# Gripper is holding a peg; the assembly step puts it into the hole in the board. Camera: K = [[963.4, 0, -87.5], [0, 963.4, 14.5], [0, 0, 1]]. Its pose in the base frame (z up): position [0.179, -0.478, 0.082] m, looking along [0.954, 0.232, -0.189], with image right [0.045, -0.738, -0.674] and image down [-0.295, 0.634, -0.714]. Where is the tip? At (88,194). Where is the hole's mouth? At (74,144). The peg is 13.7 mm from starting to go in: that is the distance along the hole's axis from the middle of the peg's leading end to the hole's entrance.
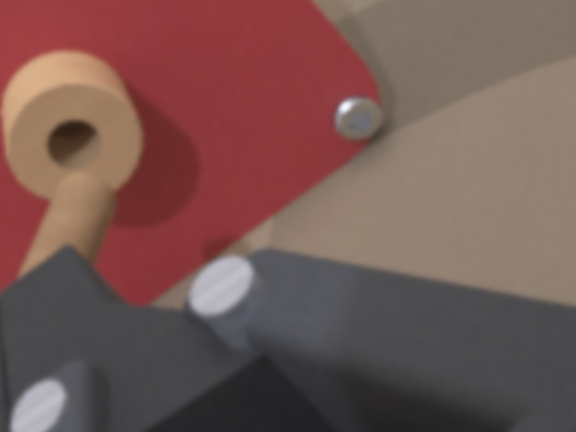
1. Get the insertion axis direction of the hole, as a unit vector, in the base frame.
[1.00, 0.00, 0.00]
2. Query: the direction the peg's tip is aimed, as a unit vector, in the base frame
[0.92, -0.39, -0.09]
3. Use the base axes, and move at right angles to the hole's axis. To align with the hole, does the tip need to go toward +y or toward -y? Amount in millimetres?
0 mm
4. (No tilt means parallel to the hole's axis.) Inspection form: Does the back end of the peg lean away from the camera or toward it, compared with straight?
The back end leans 5° away from the camera.
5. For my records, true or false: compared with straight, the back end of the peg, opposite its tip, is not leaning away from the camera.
False
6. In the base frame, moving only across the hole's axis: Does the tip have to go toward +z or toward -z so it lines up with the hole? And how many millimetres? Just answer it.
0 mm
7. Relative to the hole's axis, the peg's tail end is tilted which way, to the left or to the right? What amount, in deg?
23 degrees left
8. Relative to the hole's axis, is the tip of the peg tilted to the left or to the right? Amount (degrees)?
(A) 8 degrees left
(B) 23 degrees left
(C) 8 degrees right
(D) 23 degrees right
D
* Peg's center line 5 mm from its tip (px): (77,221)
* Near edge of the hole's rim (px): (67,120)
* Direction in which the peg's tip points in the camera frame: [0.39, -0.45, 0.80]
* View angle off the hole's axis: 26 degrees
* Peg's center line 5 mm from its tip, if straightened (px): (93,215)
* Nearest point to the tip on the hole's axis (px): (87,194)
